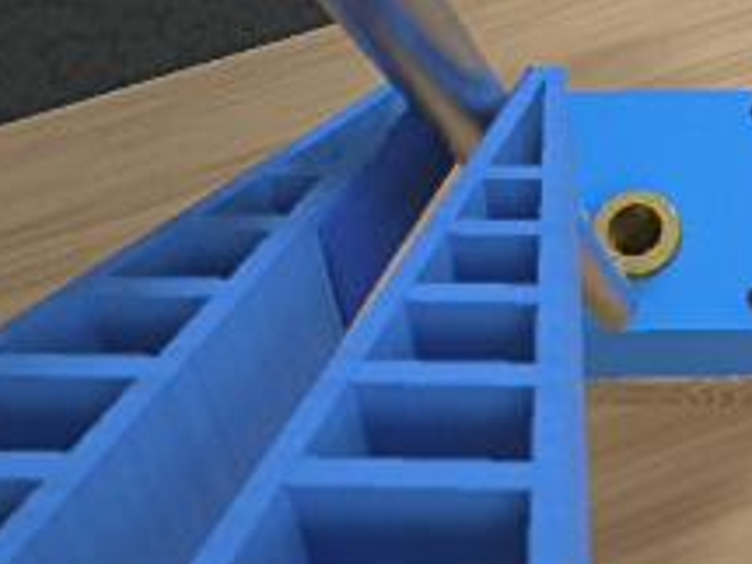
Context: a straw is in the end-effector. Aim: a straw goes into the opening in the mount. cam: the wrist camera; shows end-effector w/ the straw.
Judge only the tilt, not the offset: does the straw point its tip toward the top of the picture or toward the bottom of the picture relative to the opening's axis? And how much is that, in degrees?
0°
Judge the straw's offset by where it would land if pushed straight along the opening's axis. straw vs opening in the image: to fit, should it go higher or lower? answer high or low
high
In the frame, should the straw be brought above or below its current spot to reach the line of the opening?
Above
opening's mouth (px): [634, 229]
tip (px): [613, 304]
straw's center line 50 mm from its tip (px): [540, 206]
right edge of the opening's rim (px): [662, 229]
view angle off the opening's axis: 21°
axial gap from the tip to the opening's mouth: 0 mm
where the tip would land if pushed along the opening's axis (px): [613, 305]
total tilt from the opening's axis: 1°
